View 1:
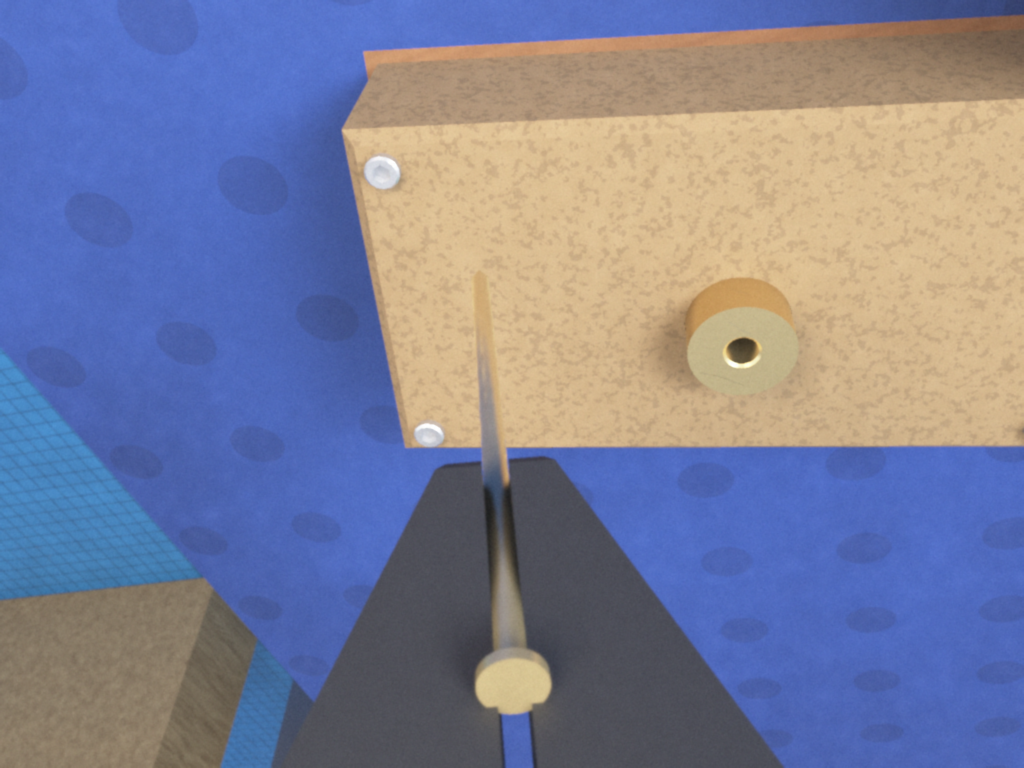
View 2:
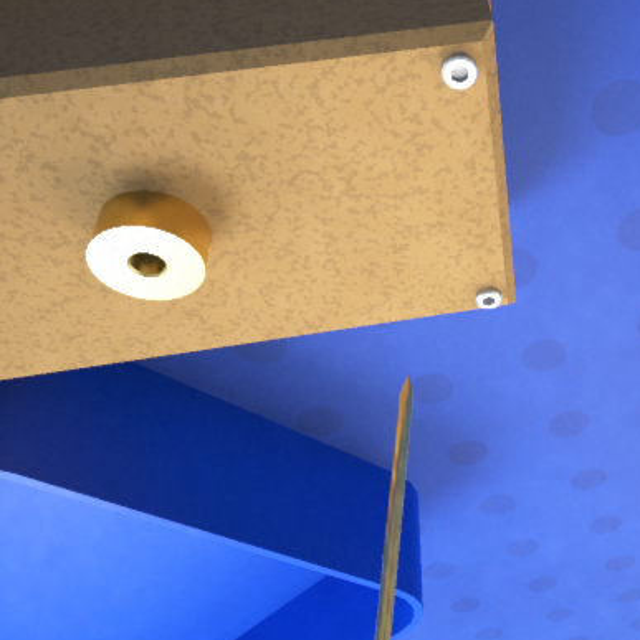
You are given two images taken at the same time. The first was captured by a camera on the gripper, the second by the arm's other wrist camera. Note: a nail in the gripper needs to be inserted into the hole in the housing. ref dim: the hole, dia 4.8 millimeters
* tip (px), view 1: (479, 271)
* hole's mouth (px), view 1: (742, 352)
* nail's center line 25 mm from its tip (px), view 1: (486, 360)
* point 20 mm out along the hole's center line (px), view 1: (756, 442)
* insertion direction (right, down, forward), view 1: [0.09, -0.61, 0.79]
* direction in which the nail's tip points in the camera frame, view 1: [-0.06, -0.47, 0.88]
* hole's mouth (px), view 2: (147, 265)
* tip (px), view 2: (408, 375)
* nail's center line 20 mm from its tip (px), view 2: (397, 493)
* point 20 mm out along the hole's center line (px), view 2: (118, 372)
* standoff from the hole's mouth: 12.0 mm
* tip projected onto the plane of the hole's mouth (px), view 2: (405, 321)
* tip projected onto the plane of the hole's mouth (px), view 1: (489, 225)
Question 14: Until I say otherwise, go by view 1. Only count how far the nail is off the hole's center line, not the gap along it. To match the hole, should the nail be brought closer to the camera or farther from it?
Farther
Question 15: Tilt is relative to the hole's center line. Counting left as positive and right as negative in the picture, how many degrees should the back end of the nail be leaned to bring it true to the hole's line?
9.2°
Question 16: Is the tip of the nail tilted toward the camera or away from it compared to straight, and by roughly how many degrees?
Away from the camera, 9.2°
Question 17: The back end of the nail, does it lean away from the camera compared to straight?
No
